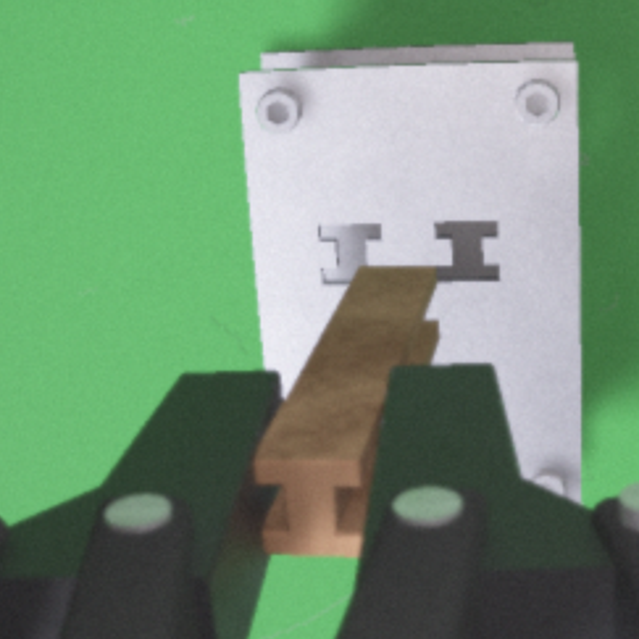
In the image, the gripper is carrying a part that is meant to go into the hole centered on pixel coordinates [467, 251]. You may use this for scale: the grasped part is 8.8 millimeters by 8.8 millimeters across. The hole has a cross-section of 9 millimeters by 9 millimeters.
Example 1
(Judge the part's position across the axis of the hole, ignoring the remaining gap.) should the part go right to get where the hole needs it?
yes
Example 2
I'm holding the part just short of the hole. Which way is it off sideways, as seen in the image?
Left.
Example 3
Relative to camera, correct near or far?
Far
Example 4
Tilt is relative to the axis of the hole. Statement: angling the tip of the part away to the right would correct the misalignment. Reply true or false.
false
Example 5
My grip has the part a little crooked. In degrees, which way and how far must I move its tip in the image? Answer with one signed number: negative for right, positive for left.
3°
